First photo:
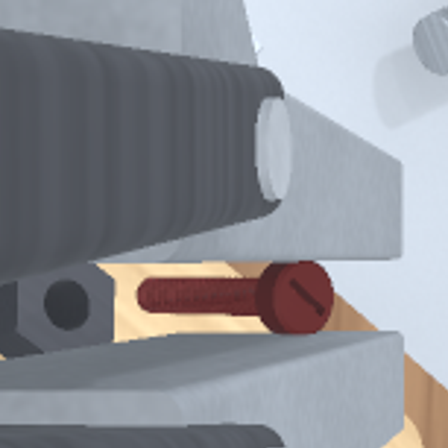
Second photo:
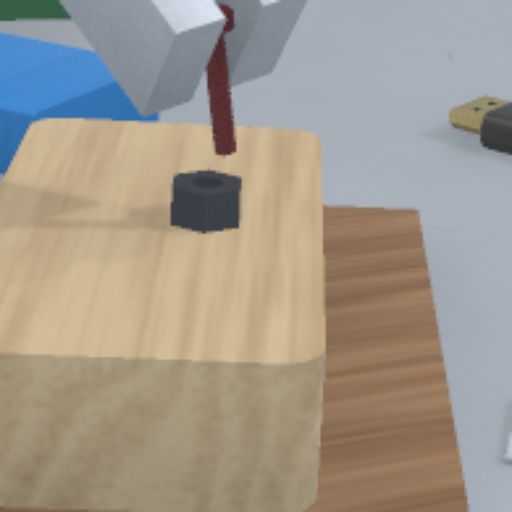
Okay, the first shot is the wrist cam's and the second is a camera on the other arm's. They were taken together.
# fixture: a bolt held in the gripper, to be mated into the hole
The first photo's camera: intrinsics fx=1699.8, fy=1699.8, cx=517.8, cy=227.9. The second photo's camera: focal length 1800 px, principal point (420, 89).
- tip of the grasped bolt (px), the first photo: (150, 295)
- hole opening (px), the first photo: (67, 304)
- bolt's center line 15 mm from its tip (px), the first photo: (267, 297)
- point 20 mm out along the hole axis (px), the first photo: (217, 264)
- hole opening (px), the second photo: (207, 182)
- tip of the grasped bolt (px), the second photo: (225, 151)
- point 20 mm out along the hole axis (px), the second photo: (212, 37)
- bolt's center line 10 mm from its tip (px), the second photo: (217, 80)
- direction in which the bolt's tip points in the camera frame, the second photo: [0.06, 0.93, 0.37]
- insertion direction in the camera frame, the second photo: [-0.07, 0.96, 0.28]
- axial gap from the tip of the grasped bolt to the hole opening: 5.6 mm
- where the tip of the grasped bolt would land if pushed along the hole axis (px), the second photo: (224, 191)
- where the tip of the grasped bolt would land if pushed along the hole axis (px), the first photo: (111, 305)
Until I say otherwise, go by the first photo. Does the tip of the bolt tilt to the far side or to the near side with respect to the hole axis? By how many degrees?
far side, 2°
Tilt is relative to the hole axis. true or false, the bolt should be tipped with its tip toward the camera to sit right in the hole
true
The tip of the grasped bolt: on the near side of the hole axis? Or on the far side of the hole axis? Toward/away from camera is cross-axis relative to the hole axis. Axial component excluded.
far side
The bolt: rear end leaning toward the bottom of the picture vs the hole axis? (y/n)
yes
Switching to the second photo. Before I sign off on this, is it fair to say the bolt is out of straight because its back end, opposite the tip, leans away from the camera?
No
